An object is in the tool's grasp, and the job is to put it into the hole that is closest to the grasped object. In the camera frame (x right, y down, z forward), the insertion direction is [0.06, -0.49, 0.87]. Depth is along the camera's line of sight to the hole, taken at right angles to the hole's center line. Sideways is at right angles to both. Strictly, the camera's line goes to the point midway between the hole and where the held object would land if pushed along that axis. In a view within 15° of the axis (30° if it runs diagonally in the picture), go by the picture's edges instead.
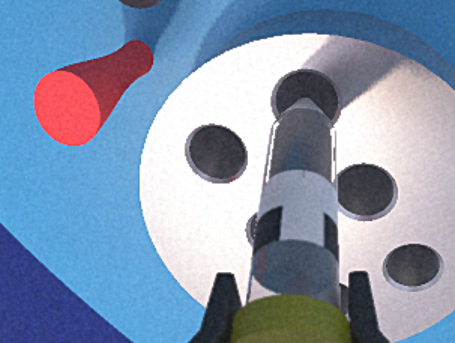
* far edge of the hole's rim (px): [295, 130]
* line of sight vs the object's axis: 32°
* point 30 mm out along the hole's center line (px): [295, 131]
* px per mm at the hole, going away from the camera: 2.1
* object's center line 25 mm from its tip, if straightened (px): [296, 126]
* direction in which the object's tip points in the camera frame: [-0.03, -0.65, 0.76]
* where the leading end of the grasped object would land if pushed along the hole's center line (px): [305, 102]
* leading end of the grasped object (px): [305, 104]
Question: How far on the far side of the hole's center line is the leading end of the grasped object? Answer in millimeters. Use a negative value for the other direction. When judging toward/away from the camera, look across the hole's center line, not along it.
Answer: -0.5
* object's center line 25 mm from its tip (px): [302, 137]
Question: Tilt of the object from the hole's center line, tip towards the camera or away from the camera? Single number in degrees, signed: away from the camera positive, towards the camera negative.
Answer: -9
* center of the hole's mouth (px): [306, 103]
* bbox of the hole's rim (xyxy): [274, 73, 337, 132]
